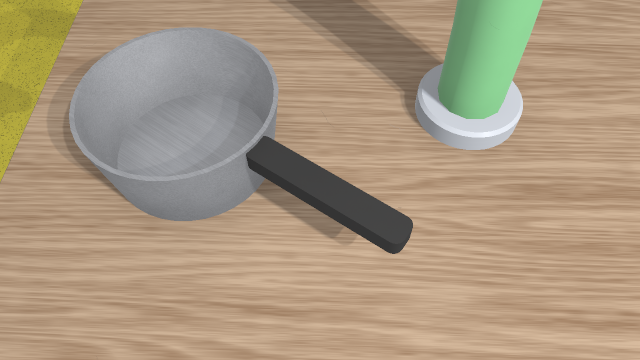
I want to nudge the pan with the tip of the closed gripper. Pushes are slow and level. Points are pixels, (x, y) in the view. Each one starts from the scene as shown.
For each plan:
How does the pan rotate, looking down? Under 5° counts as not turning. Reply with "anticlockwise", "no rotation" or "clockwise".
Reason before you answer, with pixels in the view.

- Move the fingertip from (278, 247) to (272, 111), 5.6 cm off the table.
Center of mass: (194, 136)
Looking along the push, its line passes 6.5 cm right of the center of mass.
Pushing on the right turns it counterclockwise.
Answer: anticlockwise

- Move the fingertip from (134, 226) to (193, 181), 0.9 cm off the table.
Center of mass: (194, 136)
Looking along the push, its line passes 2.2 cm right of the center of mass.
Pushing on the right turns it counterclockwise.
Answer: anticlockwise
